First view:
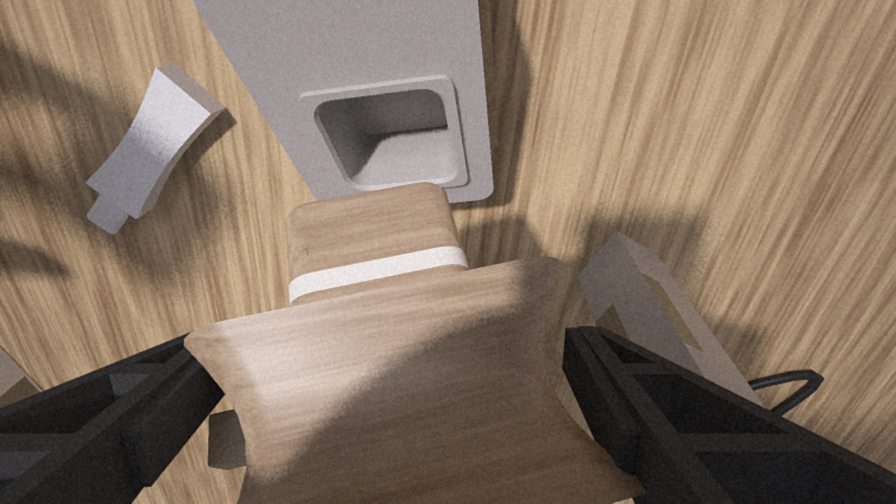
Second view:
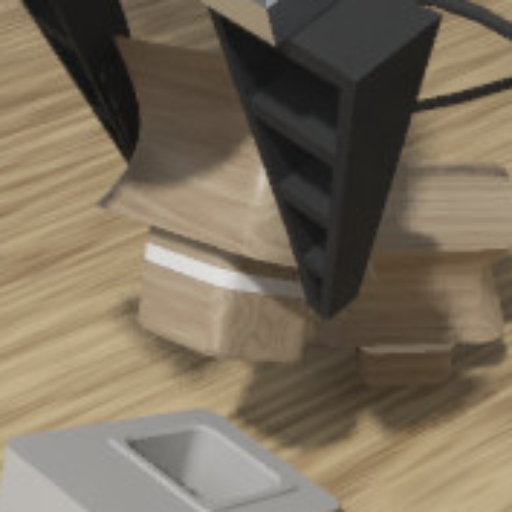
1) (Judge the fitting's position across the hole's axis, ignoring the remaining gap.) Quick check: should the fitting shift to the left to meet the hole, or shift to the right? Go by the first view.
It should shift to the right.
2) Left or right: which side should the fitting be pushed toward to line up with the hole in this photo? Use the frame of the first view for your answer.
right
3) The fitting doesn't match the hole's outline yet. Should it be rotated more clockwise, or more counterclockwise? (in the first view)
It should be rotated more counterclockwise.
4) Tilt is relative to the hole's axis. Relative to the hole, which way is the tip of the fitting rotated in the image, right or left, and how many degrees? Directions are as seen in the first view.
Left, 13 degrees
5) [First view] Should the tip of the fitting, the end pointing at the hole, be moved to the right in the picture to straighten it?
Yes
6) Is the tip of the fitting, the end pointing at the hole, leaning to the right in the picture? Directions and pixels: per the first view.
No
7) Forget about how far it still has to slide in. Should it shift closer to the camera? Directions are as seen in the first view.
No
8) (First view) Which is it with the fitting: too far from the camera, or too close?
Too close to the camera, 7 mm.
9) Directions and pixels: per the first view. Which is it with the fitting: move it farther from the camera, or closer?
Move it farther from the camera, 7 mm.
